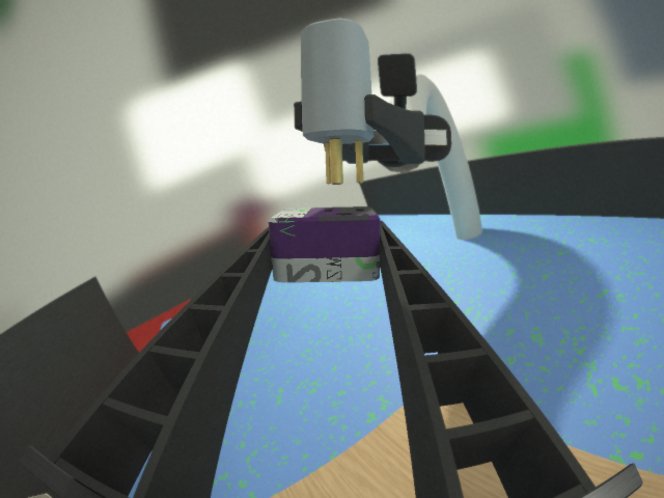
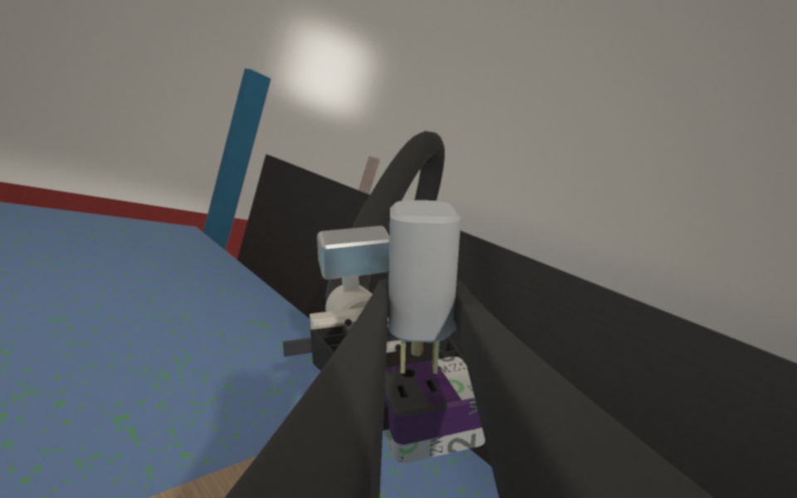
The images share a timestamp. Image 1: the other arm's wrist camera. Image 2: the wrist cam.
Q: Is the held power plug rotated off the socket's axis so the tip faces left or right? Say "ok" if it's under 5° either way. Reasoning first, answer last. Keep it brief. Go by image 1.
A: Tip at [341, 183]
50 mm back along its center line: [337, 63]
If it were straight, that would be at [338, 63]
The difference has a component of 1.2 px left
At about 2.49 px/mm, that's 1.2 / 2.49 = 0.5 mm
Its rear end leans asin(0.5 / 50) = 1° that way, so its tip points right
Final answer: ok

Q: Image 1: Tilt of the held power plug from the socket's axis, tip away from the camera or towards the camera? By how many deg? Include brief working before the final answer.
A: Tip at [341, 183]
50 mm back along its center line: [337, 63]
If it were straight, that would be at [338, 63]
The difference has a component of 0.0 px away from the camera
At about 0.89 px/mm, that's 0.0 / 0.89 = 0.0 mm
Its rear end leans asin(0.0 / 50) = 0° that way
Final answer: 0°

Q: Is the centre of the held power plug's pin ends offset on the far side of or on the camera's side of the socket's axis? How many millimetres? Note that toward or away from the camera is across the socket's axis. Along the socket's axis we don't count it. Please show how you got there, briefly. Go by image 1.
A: Image 1: tip at [341, 183], socket at [344, 211]
Image 2: tip at [417, 361], socket at [413, 380]
Let g be the gap along the axis, d the offset away from image 1's camera, and s the offset to the right in image 1
s ≈ -0.8 mm
In image 1 it looks 11.1 mm out along the axis: 0.99 g + 0.13 d = 11.1
In image 2 it looks 7.4 mm out along the axis: 0.81 g - 0.55 d - 0.2 s = 7.4
Solving: g = 10.8 mm, d = 2.8 mm
Final answer: 2.8 mm to the far side

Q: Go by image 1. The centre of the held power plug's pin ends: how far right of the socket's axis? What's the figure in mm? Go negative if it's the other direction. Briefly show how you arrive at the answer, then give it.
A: Tip at [341, 183], socket at [344, 211]
Gap along the axis ≈ 10.8 mm
Pushed straight in, it lands at [342, 210]
Its miss has a component of 2.0 px left
Scale that way ≈ 2.54 px/mm
Offset = 2.0 / 2.54 = 0.8 mm
Final answer: -0.8

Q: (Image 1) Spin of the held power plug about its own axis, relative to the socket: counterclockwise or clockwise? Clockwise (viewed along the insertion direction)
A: clockwise

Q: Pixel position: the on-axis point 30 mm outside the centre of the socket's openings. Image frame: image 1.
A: [342, 134]

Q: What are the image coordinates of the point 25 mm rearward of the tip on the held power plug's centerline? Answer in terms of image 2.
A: [420, 305]

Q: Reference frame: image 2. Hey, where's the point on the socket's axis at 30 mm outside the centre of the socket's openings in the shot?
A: [414, 316]

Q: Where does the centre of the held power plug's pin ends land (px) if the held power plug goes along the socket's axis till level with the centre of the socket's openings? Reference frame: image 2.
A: [417, 384]
